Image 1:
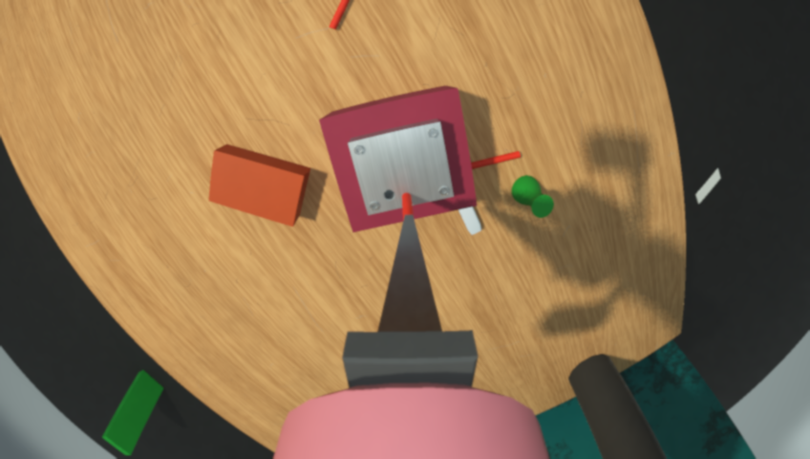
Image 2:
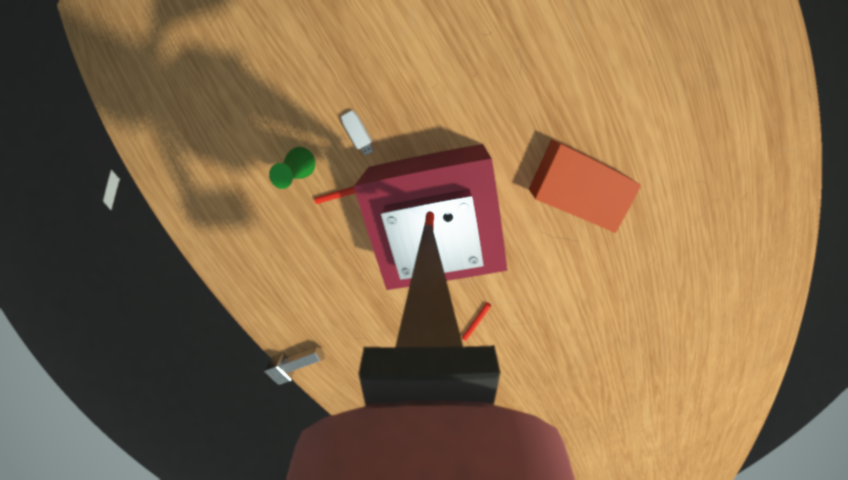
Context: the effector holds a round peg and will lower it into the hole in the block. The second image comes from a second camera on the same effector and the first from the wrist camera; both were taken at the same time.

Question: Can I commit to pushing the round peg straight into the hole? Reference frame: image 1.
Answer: No. Swing the round peg's back end 4 degrees toward the viewer, pivoting on its tip. Move the round peg 11 mm to the left and 2 mm toward the viewer. Then guide it straight in.

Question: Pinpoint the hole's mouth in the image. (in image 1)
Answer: (389, 195)

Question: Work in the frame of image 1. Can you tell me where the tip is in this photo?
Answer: (406, 196)

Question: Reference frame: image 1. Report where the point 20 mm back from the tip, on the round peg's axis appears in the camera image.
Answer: (407, 212)

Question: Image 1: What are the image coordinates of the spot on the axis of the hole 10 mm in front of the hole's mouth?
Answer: (389, 201)

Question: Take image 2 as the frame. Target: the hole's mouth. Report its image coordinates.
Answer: (447, 217)

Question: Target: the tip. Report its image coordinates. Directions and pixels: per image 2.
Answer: (430, 215)

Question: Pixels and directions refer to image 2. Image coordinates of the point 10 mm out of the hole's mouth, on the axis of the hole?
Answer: (448, 224)

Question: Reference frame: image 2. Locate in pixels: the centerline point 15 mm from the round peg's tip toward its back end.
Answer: (429, 223)

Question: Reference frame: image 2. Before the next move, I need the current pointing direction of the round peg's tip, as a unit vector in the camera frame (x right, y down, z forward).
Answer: [0.04, -0.37, 0.93]

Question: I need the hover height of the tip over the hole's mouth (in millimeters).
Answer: 0 mm

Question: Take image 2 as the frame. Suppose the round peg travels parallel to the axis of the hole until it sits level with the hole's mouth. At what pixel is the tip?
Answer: (430, 215)

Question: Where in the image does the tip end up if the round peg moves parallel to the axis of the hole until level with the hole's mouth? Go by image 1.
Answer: (406, 196)
